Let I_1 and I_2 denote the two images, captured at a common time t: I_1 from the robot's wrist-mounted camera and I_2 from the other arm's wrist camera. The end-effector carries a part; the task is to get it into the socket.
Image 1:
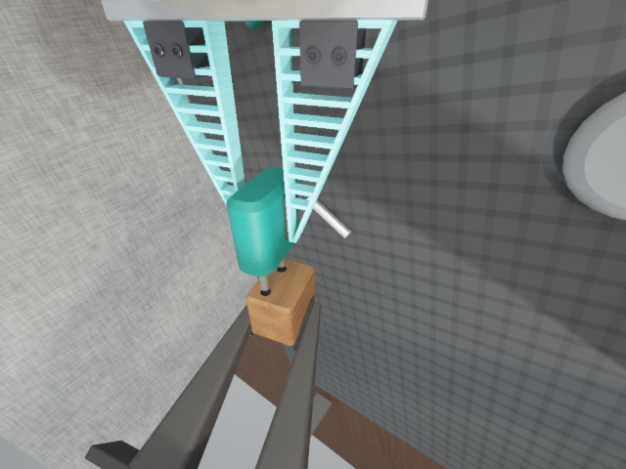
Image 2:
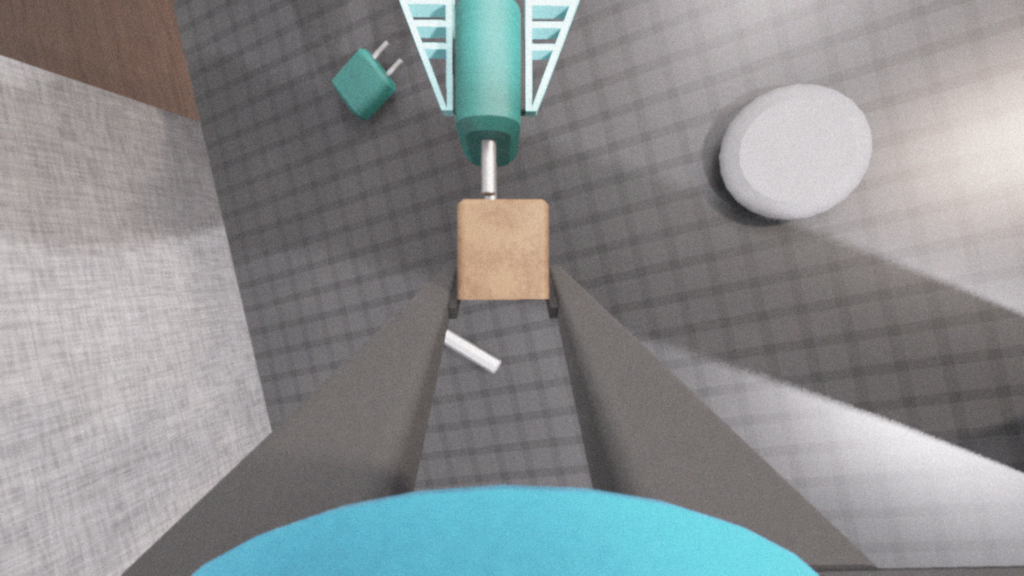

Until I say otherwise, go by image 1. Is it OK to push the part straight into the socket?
Yes. It's lined up and straight, so slide it straight in.
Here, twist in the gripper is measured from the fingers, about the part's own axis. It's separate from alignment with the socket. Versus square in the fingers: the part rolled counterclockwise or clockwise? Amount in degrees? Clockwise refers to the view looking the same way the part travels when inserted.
0°
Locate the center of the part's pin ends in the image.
(273, 276)
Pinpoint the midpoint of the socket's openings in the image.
(274, 279)
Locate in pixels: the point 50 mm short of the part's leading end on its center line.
(264, 193)
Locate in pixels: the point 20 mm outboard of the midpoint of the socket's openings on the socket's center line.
(271, 251)
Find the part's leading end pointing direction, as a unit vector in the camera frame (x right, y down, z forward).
[0.00, 0.81, 0.58]
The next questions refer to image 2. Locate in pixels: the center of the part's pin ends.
(489, 201)
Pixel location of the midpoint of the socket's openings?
(489, 209)
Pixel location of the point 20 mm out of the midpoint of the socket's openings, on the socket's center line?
(489, 148)
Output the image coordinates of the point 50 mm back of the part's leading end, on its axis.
(489, 47)
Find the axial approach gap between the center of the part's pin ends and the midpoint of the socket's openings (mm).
2.6 mm
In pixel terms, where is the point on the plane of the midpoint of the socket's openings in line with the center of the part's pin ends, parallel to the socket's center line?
(489, 209)
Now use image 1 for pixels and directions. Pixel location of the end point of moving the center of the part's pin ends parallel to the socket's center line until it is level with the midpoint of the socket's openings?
(274, 279)
